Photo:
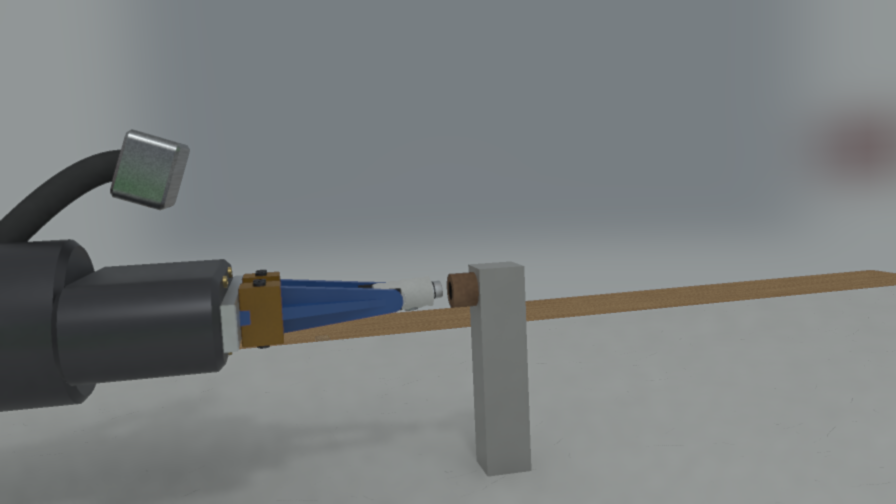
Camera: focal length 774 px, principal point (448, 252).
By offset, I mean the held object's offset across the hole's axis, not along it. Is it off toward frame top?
Yes

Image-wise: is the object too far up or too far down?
Too far up

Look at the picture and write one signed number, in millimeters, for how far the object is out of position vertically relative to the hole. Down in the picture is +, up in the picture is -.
-1.2 mm

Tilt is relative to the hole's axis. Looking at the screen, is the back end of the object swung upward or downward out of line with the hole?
downward

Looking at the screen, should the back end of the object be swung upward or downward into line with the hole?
upward

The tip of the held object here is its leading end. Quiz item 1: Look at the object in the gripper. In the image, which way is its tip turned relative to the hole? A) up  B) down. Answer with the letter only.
A
